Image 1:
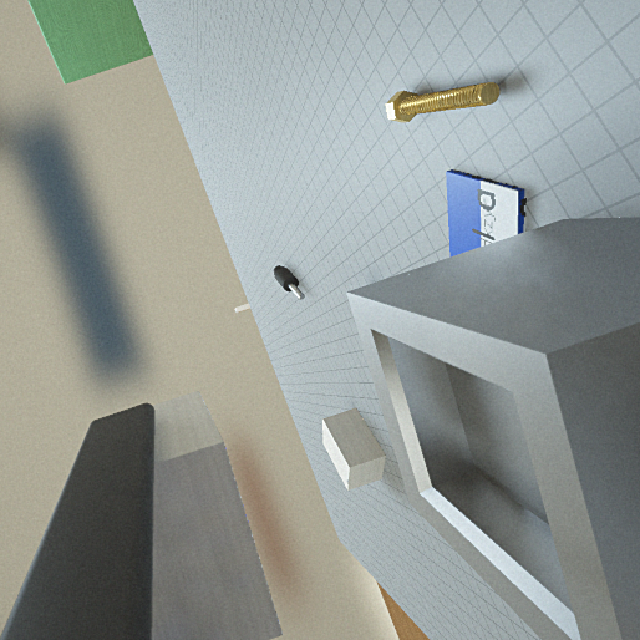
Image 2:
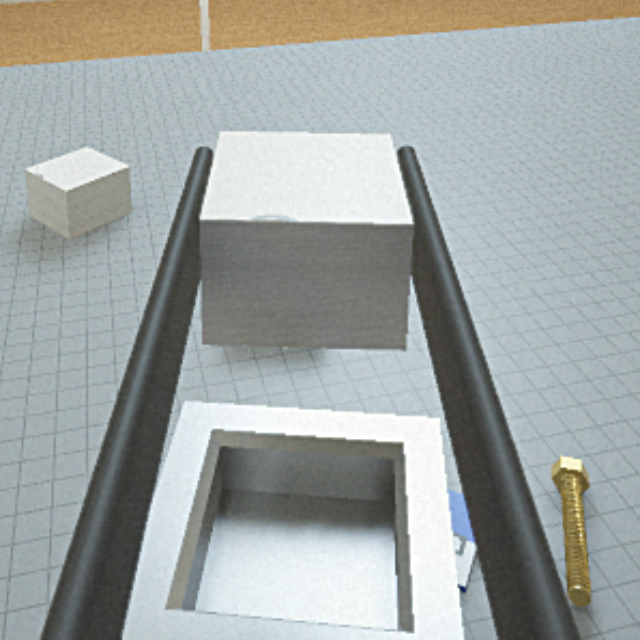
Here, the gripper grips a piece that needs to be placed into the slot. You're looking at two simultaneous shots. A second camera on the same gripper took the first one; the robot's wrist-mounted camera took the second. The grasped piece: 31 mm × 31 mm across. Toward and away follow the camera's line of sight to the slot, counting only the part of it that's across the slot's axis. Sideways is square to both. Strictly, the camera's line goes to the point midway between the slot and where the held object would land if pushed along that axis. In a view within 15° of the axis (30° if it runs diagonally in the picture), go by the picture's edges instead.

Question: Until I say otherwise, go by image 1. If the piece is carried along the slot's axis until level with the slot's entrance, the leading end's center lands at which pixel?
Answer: (420, 428)

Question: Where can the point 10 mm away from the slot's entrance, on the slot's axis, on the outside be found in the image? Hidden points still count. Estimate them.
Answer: (397, 474)

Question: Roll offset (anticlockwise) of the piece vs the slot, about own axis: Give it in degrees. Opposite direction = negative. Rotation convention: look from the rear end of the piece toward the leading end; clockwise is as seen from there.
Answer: 5

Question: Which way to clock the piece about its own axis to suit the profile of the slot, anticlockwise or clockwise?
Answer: clockwise

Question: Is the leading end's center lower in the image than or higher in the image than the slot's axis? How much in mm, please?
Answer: higher, 5.6 mm

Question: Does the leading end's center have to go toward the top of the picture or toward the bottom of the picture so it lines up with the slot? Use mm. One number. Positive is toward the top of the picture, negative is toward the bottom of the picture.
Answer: -5.6

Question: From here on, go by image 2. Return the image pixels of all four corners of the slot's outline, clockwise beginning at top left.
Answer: (220, 436), (394, 449), (400, 619), (180, 598)

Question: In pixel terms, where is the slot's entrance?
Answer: (298, 516)

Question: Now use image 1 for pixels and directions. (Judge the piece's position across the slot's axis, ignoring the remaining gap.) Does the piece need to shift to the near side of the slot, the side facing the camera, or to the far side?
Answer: near

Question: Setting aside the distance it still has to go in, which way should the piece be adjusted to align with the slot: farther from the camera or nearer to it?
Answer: Nearer

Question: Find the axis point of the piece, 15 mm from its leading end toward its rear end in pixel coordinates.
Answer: (156, 516)

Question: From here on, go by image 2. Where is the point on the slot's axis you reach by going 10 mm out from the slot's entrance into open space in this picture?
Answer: (297, 465)

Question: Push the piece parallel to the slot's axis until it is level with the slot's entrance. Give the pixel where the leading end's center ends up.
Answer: (305, 471)

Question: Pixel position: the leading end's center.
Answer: (303, 287)

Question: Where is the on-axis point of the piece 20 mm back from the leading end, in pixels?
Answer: (305, 179)

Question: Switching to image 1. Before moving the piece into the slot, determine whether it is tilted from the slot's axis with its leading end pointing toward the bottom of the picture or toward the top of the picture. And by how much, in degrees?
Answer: 0°

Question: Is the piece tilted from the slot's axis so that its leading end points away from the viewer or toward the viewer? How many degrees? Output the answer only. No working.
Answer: away, 3°

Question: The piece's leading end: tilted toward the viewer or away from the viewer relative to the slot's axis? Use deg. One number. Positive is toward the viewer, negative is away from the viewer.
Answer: -3

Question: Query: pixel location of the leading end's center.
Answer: (233, 491)

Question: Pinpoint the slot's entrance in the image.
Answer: (454, 455)

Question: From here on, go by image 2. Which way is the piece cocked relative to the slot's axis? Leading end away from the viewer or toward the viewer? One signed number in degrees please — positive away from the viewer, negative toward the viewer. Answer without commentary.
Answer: 2

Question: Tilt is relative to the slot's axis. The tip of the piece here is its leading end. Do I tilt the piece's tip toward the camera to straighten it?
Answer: Yes.

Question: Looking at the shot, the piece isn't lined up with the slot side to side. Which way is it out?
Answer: Right

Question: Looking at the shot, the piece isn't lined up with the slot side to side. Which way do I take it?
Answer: Left
